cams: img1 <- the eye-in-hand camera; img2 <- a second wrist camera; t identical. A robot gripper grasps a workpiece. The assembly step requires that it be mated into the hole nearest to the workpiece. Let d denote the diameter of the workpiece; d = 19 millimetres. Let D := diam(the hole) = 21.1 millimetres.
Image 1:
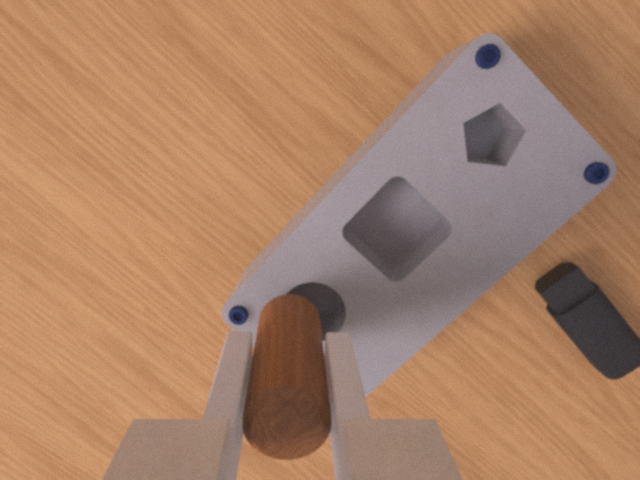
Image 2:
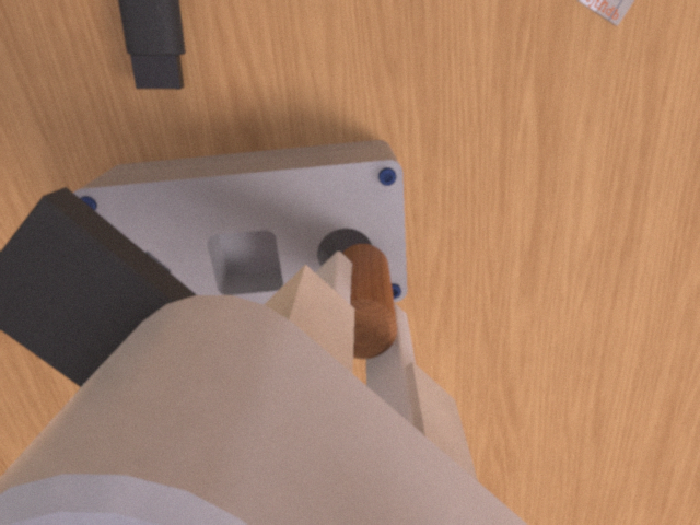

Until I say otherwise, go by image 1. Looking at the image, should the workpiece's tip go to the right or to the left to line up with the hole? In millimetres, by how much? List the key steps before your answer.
Leading end at (289, 319), hole at (312, 312)
Gap along the axis ≈ 2.1 mm
Pushed straight in, it lands at (290, 316)
Its miss has a component of 21.6 px to the left
Scale that way ≈ 3.13 px/mm
Offset = 21.6 / 3.13 = 6.9 mm
Answer: right, 6.9 mm
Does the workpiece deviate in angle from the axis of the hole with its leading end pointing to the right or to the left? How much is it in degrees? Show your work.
Leading end at (289, 319)
30 mm back along its center line: (288, 375)
If it were straight, that would be at (276, 373)
The difference has a component of 11.6 px to the right
At about 3.99 px/mm, that's 11.6 / 3.99 = 2.9 mm
Its tail end leans asin(2.9 / 30) = 6° that way, so its leading end points to the left
Answer: left, 6°
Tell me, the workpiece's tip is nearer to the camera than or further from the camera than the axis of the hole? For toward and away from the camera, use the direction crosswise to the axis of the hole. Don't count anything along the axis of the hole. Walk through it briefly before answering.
Image 1: leading end at (289, 319), hole at (312, 312)
Image 2: leading end at (362, 266), hole at (345, 254)
Let g be the gap along the axis, d the offset away from image 1's camera, and s the offset to the right in image 1
s ≈ -6.9 mm
In image 1 it looks 2.9 mm out along the axis: 0.44 g + 0.9 d + 0.05 s = 2.9
In image 2 it looks 4.7 mm out along the axis: 0.42 g - 0.5 d - 0.76 s = 4.7
Solving: g = 1.9 mm, d = 2.7 mm
Answer: further
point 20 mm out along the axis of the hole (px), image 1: (308, 344)
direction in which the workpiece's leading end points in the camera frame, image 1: [-0.05, -0.29, 0.96]
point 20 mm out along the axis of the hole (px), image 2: (347, 279)
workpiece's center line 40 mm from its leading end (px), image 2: (363, 316)
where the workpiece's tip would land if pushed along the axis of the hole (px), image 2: (362, 263)
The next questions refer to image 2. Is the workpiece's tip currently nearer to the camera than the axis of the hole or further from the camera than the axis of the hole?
further
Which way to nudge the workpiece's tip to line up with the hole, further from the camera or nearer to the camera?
nearer
